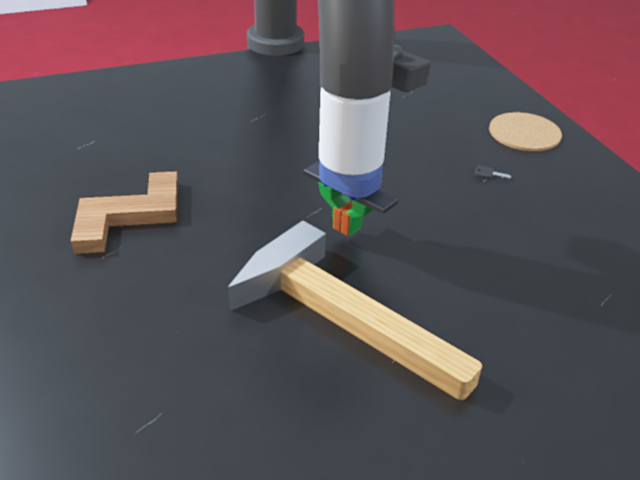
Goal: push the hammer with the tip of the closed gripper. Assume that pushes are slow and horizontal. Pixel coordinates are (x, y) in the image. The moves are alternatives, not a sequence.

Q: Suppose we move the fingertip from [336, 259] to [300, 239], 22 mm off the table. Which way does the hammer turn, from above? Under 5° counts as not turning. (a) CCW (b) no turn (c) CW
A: a

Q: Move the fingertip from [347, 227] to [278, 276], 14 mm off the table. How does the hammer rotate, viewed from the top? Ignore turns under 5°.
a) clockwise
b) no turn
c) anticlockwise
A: b

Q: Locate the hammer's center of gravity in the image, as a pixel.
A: [290, 267]

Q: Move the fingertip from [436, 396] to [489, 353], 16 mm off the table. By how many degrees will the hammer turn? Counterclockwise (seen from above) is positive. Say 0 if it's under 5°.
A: 16

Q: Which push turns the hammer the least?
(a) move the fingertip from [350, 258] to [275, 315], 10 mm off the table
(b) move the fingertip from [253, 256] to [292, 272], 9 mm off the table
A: (b)

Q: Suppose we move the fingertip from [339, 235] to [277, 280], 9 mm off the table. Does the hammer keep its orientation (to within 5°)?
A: Yes

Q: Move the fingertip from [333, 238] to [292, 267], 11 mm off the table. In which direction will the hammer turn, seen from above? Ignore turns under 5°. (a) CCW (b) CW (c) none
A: c

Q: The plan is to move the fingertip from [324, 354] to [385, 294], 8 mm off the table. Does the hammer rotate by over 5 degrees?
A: Yes

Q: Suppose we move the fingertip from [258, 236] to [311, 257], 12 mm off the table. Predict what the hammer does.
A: It slides, and turns clockwise by about 35° (seen from above).

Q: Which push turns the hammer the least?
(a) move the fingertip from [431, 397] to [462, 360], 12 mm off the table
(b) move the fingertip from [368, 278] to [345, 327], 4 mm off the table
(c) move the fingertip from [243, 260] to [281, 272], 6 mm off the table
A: (c)

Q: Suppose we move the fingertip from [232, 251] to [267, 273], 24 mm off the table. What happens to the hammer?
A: It slides, and turns counterclockwise by about 30° (seen from above).
